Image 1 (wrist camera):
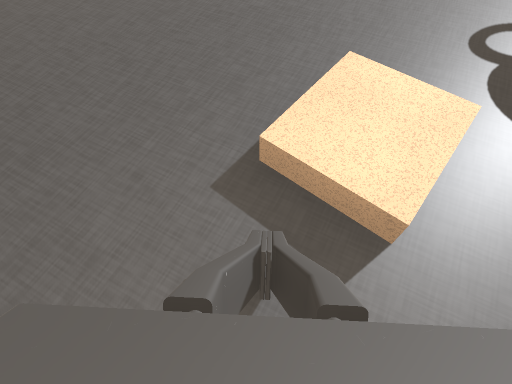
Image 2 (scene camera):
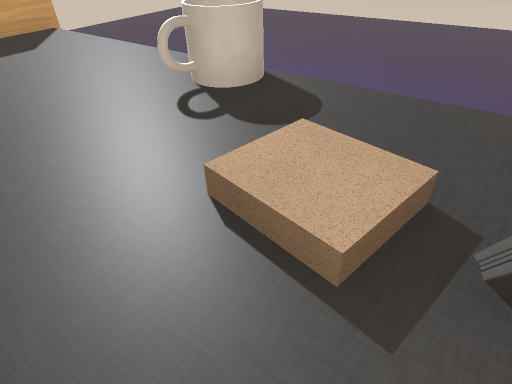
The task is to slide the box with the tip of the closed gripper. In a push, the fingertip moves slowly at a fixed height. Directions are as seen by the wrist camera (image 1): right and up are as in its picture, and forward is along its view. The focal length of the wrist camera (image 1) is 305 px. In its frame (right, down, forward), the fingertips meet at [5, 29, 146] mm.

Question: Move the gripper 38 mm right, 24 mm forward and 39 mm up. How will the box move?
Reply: It slides along with almost no turn.

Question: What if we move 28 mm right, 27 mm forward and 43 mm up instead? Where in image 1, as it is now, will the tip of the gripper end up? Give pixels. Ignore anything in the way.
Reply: [313, 167]
